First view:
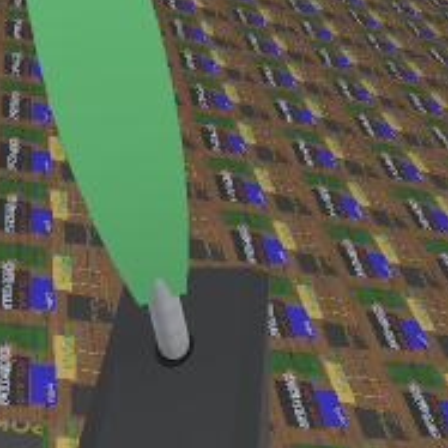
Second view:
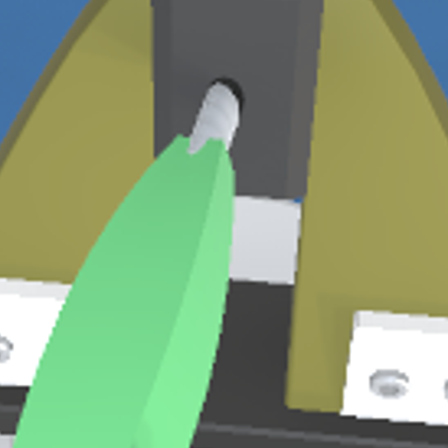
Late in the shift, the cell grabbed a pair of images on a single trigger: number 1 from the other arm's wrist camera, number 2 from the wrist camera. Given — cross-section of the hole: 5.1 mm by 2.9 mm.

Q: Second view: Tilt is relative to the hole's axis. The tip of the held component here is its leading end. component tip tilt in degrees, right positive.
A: 10

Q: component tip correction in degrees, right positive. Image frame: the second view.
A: -10

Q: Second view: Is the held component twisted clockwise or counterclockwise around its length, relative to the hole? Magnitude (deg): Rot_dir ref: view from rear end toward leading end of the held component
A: counterclockwise, 14 degrees

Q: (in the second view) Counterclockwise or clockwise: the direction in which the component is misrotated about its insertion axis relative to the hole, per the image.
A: counterclockwise
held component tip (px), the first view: (173, 342)
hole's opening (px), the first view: (174, 346)
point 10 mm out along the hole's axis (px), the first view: (170, 238)
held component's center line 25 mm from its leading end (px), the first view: (102, 53)
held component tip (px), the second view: (224, 103)
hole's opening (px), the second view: (224, 99)
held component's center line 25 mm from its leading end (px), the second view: (123, 381)
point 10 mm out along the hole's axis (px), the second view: (211, 203)
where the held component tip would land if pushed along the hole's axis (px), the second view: (224, 100)
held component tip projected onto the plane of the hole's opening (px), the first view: (174, 346)

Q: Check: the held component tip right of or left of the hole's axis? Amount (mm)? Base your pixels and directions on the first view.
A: 0 mm
